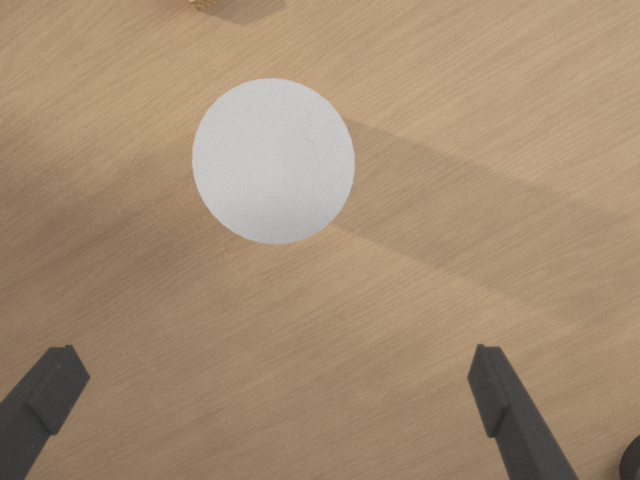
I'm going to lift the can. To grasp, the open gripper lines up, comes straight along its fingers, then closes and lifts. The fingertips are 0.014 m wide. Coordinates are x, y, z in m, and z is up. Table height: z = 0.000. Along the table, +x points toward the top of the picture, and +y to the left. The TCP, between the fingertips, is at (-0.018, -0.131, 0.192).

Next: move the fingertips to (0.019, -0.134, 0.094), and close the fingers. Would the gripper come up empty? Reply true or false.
false
